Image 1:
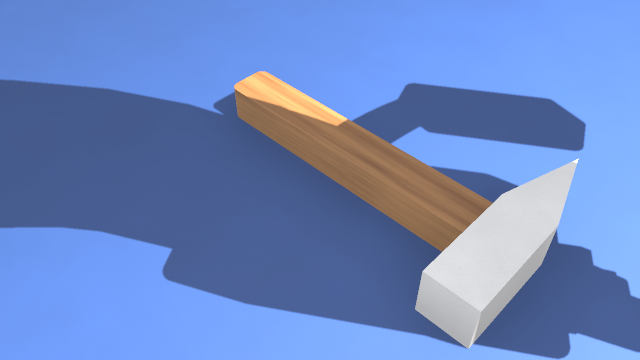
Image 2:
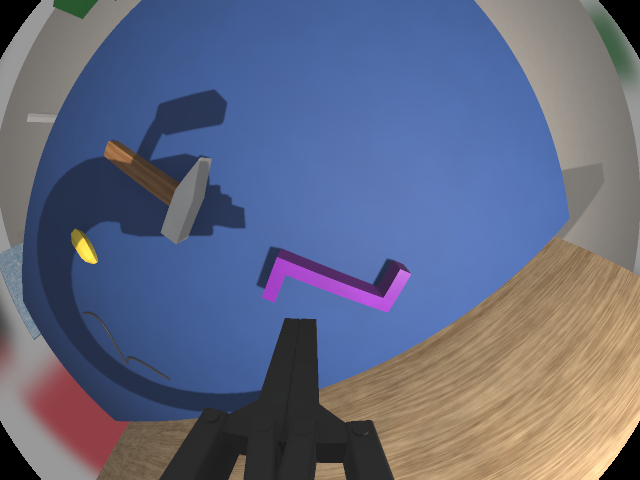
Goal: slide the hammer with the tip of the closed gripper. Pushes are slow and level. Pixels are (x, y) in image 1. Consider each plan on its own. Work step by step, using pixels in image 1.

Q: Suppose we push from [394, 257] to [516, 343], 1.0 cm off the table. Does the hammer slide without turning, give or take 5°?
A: Center of mass: [485, 240]
Looking along the push, its line passes 3.4 cm right of the center of mass.
Pushing on the right turns it counterclockwise.
Answer: No.

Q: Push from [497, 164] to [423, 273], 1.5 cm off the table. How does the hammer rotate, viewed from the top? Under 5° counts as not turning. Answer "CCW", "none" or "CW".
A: Center of mass: [485, 240]
Looking along the push, its line passes 1.5 cm right of the center of mass.
Pushing on the right turns it counterclockwise.
Answer: CCW

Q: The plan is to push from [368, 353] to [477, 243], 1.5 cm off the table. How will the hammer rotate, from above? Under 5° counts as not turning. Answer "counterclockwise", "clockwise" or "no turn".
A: Center of mass: [485, 240]
Looking along the push, its line passes 0.1 cm left of the center of mass.
That leaves almost no lever to turn it.
Answer: no turn

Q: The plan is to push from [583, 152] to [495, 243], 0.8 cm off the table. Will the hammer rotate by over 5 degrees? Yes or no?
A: Center of mass: [485, 240]
Looking along the push, its line passes 0.3 cm left of the center of mass.
The fingertip meets that side 74° from head-on, so it slides along it, and the force ends up left of the center of mass.
That turns it clockwise.
Answer: Yes

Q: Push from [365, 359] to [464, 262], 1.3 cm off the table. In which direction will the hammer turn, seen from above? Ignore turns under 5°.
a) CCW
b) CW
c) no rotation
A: Center of mass: [485, 240]
The line of the push goes through the center of mass.
That leaves almost no lever to turn it.
Answer: c
